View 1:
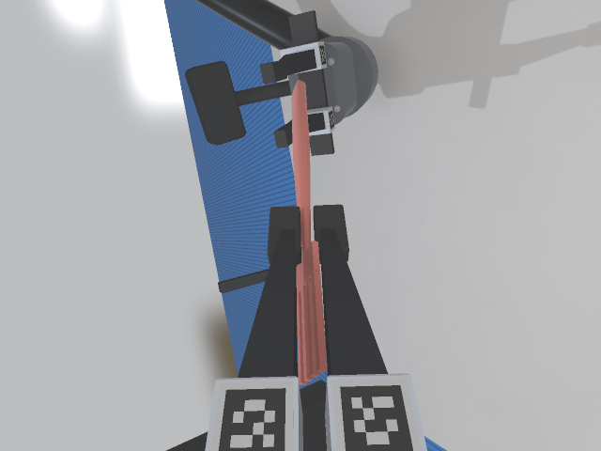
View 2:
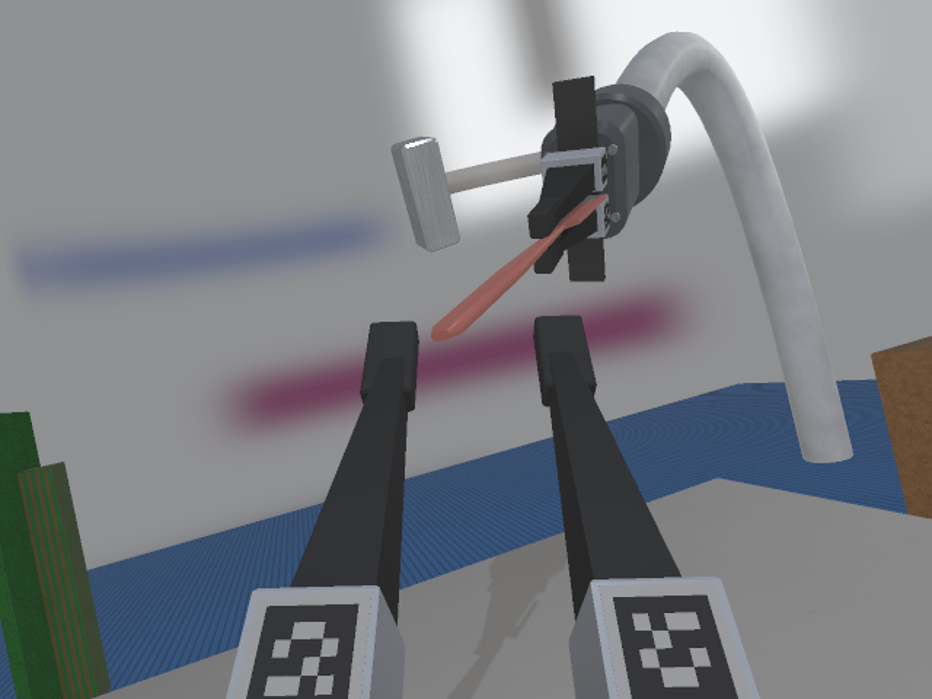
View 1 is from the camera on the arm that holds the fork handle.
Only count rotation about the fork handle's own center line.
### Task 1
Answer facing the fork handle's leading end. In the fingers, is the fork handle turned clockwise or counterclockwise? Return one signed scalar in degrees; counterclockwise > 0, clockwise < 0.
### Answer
19
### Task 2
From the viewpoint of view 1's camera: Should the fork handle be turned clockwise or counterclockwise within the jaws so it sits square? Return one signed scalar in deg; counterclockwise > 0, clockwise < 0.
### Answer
19
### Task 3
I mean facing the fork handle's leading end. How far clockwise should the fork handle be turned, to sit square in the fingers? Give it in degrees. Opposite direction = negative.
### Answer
19
